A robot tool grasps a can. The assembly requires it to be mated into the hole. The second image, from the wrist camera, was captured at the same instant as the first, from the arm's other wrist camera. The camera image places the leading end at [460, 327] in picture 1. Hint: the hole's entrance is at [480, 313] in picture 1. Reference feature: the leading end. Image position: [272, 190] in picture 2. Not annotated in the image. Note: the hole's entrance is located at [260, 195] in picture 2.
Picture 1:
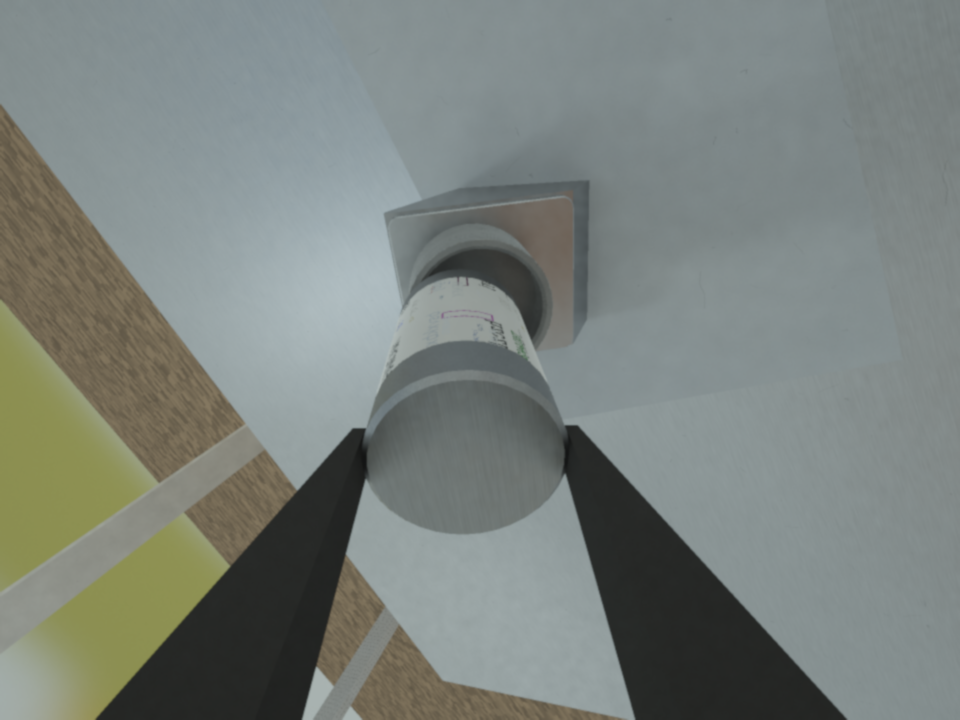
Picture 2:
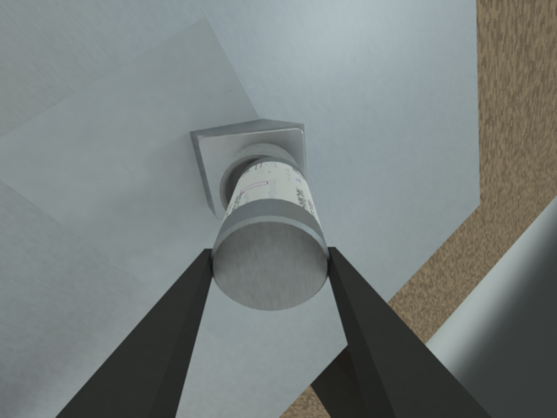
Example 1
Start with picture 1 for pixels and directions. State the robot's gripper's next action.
Tilt the can's rear end 2° right, pivoting on its leading end. Move the can 12 mm right and 4 mm closer to the camera. Then slide it straight in.
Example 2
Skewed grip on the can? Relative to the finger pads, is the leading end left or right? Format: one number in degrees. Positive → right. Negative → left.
-1
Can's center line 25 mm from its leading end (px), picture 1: [461, 347]
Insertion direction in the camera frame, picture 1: [-0.10, -0.46, 0.88]
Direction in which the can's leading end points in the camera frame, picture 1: [-0.05, -0.46, 0.89]
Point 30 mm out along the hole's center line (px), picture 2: [257, 209]
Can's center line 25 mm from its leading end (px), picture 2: [272, 202]
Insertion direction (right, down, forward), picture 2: [0.04, -0.45, 0.89]
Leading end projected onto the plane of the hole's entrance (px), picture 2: [272, 189]
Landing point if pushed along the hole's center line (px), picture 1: [459, 325]
